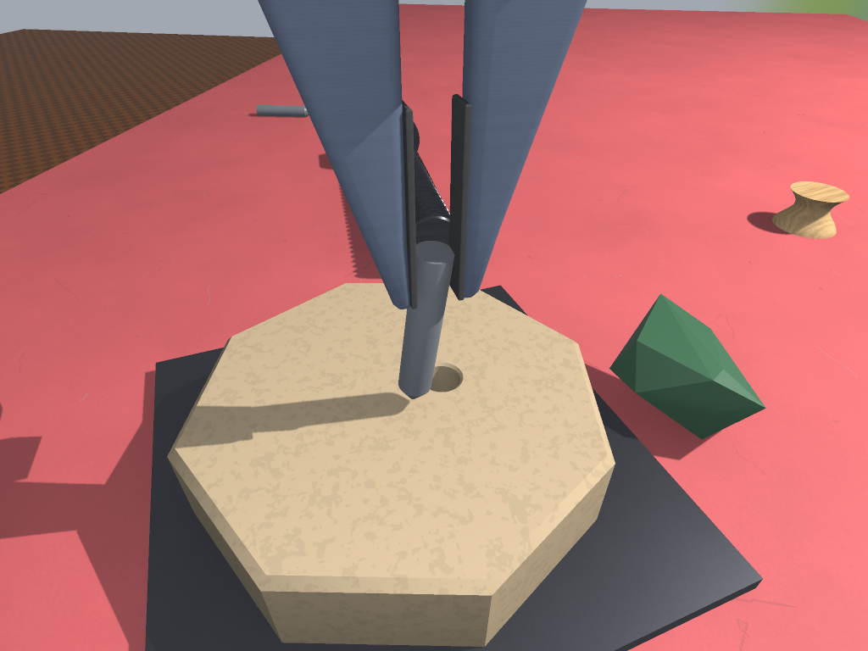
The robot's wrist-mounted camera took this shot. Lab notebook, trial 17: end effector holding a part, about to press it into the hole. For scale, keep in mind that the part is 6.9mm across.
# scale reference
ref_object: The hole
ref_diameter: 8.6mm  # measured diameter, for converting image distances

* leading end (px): (412, 396)
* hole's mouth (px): (441, 376)
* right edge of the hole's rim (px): (460, 376)
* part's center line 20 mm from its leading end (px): (423, 328)
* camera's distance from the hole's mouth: 12.1 cm
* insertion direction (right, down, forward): [0.00, 0.79, 0.61]
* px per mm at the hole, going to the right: 4.4
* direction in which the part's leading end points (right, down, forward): [-0.12, 0.74, 0.66]
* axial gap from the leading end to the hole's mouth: 1.4 mm
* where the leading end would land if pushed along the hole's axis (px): (413, 401)

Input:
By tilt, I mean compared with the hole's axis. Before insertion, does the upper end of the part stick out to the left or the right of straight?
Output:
right

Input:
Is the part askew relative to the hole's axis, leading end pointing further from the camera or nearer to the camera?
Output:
further

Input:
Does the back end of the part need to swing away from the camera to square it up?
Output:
Yes

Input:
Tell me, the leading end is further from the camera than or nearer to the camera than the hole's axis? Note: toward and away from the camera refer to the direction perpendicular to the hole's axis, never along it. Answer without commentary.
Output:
nearer

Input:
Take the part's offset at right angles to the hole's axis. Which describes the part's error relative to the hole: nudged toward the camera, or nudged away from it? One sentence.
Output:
It's nudged toward the camera.

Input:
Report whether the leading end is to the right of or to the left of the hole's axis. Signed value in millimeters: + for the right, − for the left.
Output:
-6.4
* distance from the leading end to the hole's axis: 9.9 mm
